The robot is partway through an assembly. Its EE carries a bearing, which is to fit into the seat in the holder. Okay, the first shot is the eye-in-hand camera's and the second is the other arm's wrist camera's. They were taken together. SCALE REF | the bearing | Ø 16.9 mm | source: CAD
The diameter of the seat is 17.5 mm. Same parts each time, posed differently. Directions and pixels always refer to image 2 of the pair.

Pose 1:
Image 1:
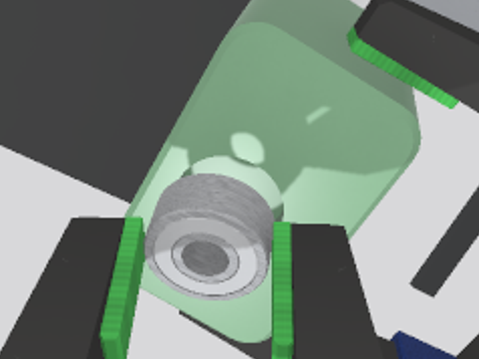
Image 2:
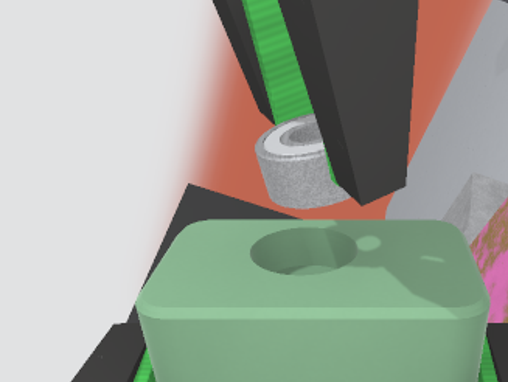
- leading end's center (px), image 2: [321, 180]
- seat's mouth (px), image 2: [304, 249]

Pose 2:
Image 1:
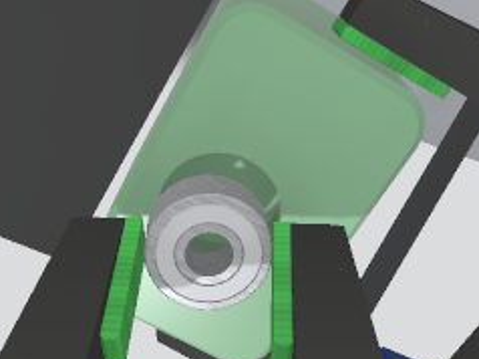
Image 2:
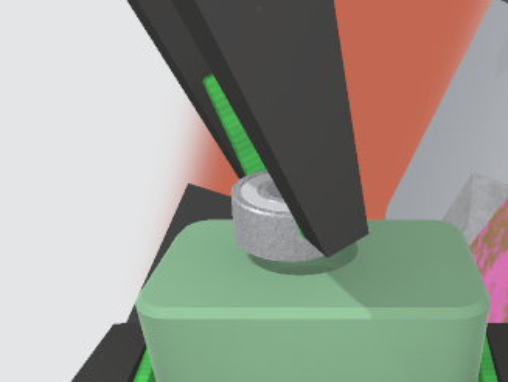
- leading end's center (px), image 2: [287, 234]
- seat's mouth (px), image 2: [304, 249]

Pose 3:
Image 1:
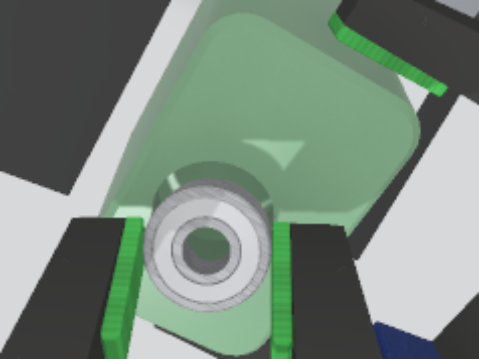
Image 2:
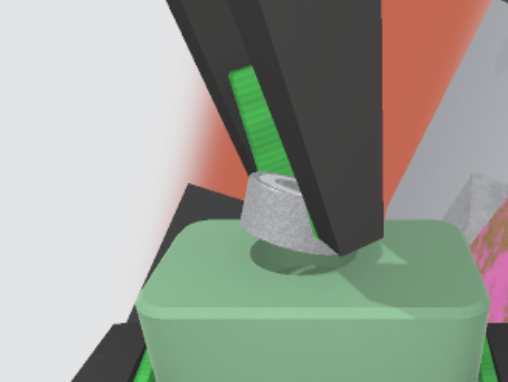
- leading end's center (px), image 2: [293, 234]
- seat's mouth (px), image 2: [304, 249]

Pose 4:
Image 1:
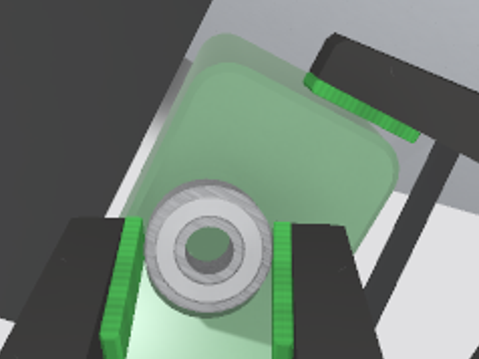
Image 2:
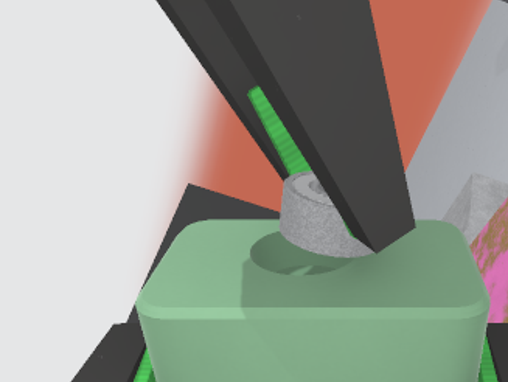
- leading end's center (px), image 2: [330, 233]
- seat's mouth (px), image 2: [304, 249]
